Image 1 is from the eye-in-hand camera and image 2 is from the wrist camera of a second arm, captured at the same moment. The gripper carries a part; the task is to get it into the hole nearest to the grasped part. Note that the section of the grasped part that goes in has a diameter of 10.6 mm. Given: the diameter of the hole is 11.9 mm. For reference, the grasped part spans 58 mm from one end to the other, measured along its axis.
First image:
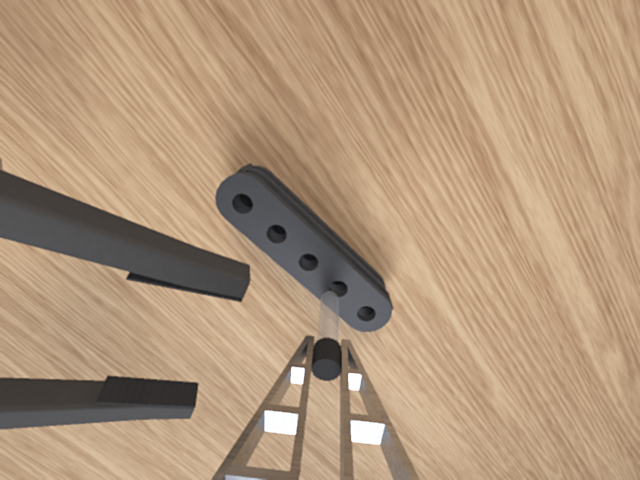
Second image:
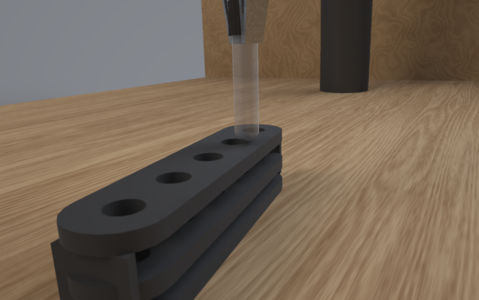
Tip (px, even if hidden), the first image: [329, 295]
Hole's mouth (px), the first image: [338, 289]
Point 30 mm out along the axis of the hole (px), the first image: [338, 320]
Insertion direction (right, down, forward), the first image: [0.07, -0.38, 0.92]
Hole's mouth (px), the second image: [233, 141]
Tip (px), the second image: [247, 141]
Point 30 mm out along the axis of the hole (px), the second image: [231, 73]
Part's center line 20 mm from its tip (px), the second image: [246, 95]
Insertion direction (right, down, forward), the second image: [0.03, 0.97, 0.26]
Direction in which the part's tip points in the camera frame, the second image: [0.03, 0.97, 0.25]
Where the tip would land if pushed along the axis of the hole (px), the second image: [247, 143]
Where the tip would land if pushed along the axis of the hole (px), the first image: [329, 294]
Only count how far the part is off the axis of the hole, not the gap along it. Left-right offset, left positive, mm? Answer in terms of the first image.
5 mm
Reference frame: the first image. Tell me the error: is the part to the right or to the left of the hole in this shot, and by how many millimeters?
To the left, 5 millimeters
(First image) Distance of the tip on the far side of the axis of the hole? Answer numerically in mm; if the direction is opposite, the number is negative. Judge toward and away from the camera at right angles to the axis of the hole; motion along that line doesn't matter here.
4
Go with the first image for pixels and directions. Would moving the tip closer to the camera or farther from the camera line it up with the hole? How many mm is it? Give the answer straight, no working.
4 mm closer
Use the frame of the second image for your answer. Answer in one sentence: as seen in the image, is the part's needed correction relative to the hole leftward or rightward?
Its needed correction is leftward.
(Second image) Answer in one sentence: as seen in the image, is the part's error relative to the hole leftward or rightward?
Its error is rightward.
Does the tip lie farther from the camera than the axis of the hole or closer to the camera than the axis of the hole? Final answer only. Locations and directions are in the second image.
Closer
